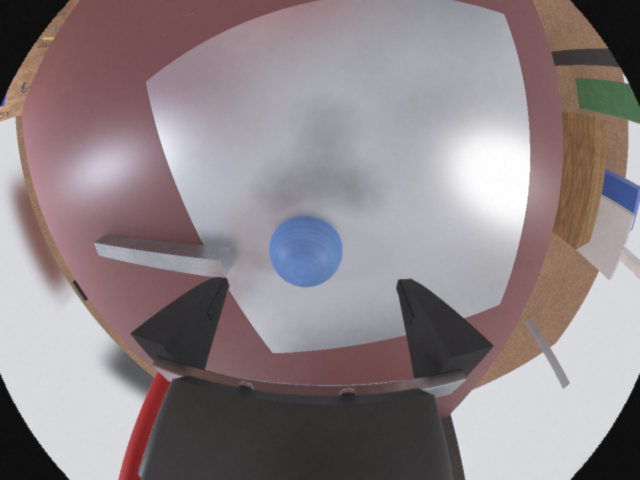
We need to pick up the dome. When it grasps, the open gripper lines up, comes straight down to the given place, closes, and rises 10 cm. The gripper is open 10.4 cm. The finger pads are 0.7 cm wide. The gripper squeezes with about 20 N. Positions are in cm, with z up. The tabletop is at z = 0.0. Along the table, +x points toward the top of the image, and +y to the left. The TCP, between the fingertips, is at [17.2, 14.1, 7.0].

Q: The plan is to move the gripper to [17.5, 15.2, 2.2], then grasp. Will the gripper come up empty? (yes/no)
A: yes

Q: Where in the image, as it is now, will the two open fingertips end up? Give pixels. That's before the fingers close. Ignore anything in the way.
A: [238, 240] and [367, 240]

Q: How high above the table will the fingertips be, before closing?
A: 2.2 cm
